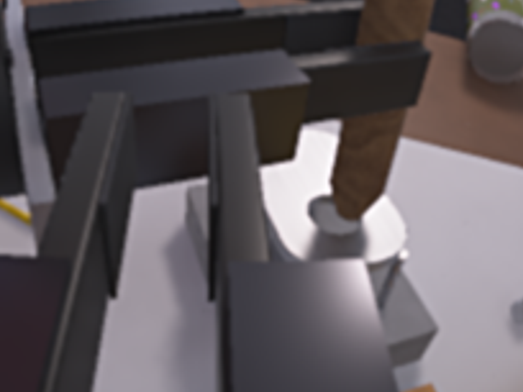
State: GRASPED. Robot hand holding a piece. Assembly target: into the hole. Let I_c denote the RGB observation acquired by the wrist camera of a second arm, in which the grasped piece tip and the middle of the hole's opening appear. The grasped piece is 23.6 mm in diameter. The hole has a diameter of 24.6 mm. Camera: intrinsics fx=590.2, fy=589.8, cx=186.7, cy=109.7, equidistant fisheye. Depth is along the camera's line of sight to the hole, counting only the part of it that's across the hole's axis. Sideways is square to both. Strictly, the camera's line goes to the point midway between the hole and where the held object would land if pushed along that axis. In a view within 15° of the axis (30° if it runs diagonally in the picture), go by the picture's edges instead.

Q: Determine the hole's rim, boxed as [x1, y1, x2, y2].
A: [305, 193, 363, 233]
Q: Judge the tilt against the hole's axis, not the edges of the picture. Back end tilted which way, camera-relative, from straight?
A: Away from the camera.
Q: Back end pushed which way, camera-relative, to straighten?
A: Toward the camera.
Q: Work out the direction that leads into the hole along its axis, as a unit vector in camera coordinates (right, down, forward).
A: [-0.05, 0.83, 0.56]
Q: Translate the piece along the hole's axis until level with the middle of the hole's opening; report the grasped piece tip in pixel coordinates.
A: (349, 212)
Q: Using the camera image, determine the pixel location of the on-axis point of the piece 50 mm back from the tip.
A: (375, 109)
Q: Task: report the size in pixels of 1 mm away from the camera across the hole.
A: 1.6
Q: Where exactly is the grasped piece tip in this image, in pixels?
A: (349, 211)
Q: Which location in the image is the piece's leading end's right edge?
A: (363, 215)
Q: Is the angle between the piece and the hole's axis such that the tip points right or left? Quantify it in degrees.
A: Right, 1 degree
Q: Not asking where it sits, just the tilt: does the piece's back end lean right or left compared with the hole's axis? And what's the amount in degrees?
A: Left, 1 degree
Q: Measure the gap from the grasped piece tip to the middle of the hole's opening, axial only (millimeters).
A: 0 mm
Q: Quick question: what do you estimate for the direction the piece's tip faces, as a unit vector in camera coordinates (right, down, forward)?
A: [-0.04, 0.85, 0.52]
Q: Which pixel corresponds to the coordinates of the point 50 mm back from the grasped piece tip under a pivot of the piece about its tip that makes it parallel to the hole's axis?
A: (377, 112)
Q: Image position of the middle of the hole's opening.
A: (334, 212)
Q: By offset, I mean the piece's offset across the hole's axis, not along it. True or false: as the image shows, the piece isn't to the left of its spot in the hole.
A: True
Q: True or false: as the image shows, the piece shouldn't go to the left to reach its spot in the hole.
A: False
